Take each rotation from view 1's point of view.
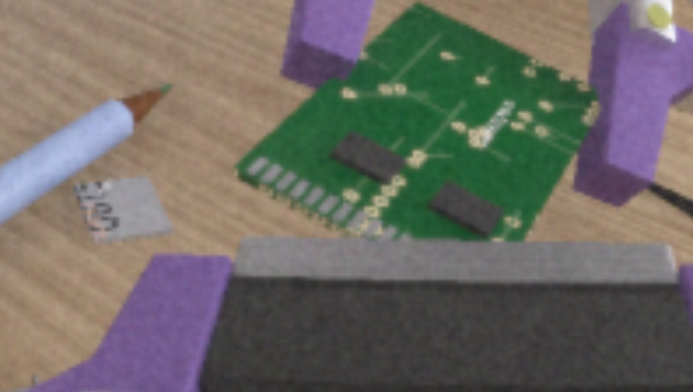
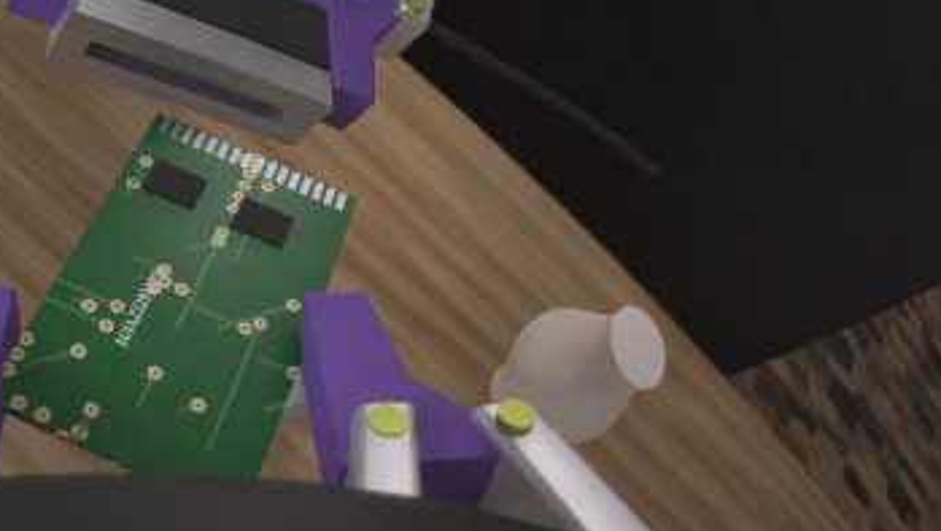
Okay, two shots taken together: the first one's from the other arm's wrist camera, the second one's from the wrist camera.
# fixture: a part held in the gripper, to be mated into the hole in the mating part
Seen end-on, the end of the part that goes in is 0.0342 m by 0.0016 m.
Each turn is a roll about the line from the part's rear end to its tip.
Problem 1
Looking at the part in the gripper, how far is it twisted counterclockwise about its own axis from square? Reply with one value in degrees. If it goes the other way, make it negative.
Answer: 9.3
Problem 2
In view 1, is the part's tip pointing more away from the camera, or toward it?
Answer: Toward
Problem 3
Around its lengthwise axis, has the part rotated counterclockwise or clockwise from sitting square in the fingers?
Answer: Counterclockwise
